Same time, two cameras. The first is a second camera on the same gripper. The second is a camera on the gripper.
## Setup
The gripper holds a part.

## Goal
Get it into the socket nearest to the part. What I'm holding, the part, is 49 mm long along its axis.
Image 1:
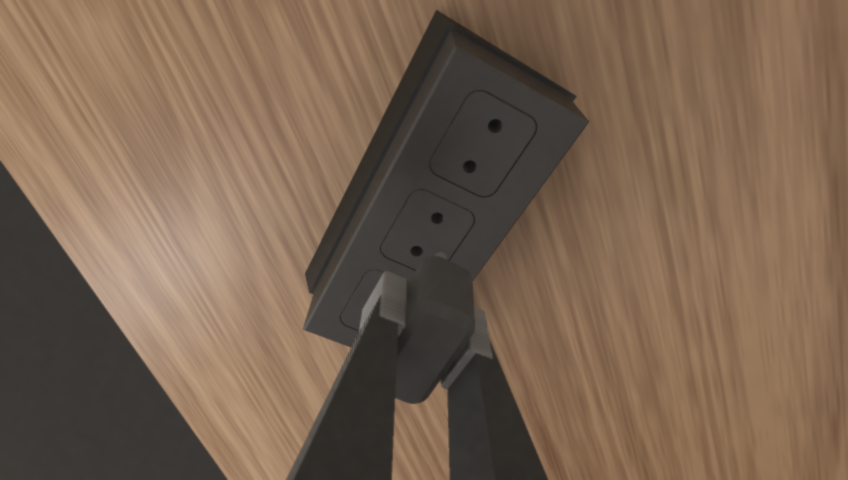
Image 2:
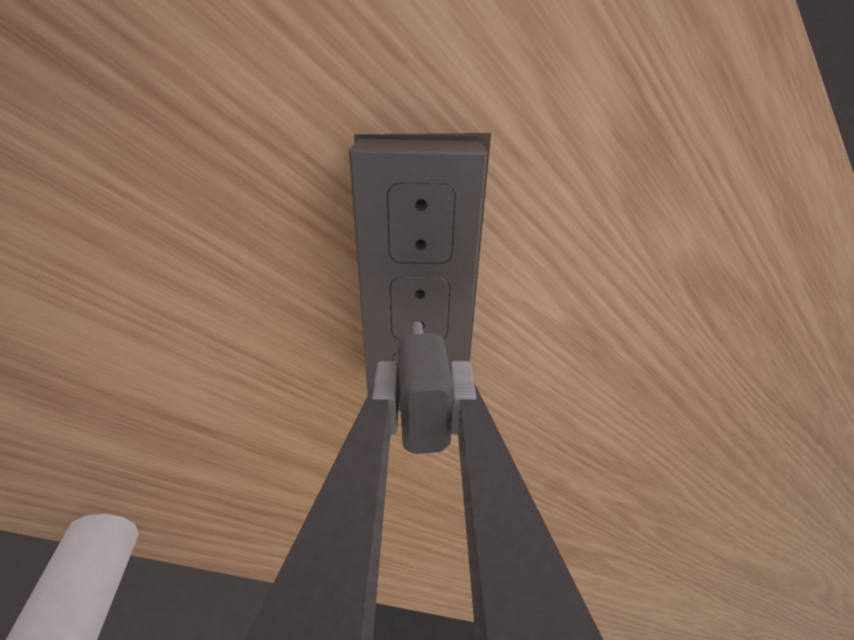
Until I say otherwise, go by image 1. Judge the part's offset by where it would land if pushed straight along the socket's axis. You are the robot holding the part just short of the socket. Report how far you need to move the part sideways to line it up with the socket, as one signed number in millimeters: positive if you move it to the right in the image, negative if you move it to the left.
-1 mm

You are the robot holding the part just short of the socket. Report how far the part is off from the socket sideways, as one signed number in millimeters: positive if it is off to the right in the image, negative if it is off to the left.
+1 mm

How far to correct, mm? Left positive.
1 mm

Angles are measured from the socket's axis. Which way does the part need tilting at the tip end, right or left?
Left

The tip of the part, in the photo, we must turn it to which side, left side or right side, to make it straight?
left

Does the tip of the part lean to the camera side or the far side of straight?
It leans to the far side, by 5°.

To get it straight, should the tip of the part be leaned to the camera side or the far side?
Lean it 5° to the camera side.
